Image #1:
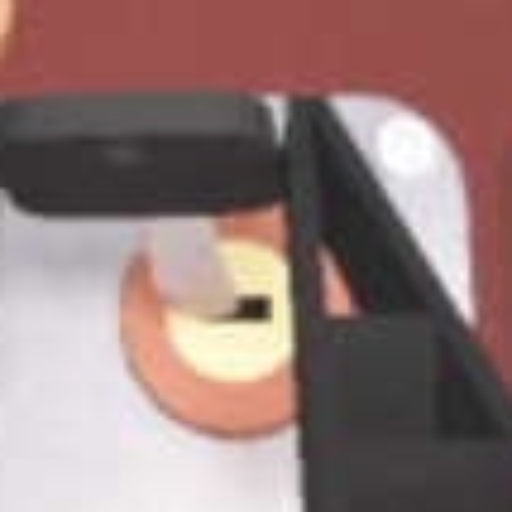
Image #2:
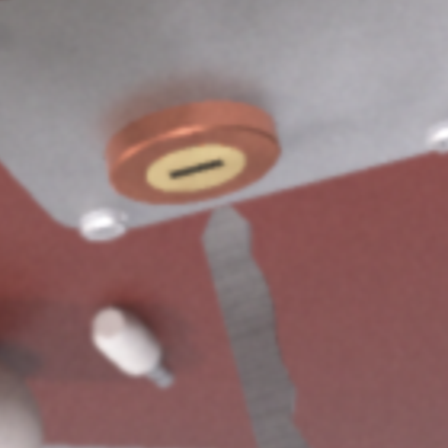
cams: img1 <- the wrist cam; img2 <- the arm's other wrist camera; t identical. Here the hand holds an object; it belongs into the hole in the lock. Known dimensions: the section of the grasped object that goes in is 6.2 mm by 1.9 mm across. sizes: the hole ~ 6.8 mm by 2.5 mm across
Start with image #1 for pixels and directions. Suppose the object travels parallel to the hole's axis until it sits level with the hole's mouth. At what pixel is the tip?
(208, 327)
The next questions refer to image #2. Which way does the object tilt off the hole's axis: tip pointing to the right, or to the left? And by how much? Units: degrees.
3.9° left
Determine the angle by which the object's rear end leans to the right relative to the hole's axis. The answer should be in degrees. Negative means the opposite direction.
3.9
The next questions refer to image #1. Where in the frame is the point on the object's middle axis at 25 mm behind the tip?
(169, 230)
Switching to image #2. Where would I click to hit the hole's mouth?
(196, 168)
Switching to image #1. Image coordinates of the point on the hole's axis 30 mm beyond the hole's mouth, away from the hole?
(224, 215)
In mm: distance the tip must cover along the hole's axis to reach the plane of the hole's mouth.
7 mm
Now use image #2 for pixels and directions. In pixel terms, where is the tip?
(222, 209)
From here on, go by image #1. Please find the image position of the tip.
(205, 308)
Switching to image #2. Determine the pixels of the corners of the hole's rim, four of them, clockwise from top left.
(167, 171), (220, 157), (225, 165), (172, 179)
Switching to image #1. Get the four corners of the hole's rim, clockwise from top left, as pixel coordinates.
(198, 295), (272, 295), (273, 323), (197, 323)
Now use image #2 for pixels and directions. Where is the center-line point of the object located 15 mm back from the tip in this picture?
(254, 324)
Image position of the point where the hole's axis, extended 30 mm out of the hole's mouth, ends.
(241, 402)
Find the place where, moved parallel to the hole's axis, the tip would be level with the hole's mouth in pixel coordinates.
(212, 158)
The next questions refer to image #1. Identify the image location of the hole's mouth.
(235, 309)
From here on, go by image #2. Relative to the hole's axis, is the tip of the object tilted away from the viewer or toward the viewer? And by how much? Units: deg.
0.8° away
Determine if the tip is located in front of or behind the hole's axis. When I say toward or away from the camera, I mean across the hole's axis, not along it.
in front
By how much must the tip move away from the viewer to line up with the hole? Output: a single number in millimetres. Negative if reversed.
2
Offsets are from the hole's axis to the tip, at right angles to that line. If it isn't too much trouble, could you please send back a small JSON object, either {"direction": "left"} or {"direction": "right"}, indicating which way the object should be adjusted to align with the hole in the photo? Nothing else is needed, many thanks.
{"direction": "left"}
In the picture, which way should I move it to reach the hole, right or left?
left
